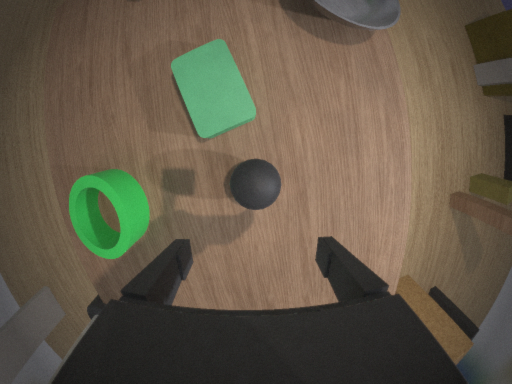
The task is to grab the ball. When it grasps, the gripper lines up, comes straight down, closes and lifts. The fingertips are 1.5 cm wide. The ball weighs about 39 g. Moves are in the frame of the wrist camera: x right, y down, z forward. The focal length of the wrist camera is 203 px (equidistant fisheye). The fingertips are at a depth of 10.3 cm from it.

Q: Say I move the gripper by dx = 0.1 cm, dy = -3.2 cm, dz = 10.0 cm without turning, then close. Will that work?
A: Yes.

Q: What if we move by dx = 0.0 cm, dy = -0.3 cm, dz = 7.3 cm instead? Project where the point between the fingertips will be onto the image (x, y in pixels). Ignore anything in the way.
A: (254, 224)

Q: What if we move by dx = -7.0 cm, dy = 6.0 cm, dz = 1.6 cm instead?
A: (159, 315)
